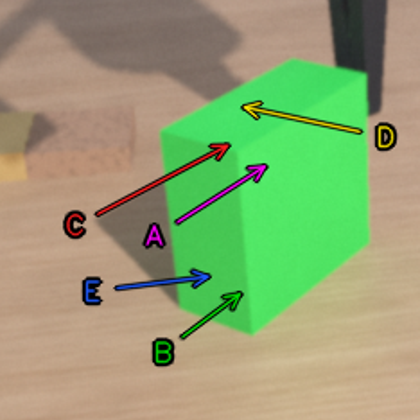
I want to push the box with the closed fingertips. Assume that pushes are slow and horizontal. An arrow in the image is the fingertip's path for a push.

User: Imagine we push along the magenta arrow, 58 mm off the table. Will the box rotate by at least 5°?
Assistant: Yes.
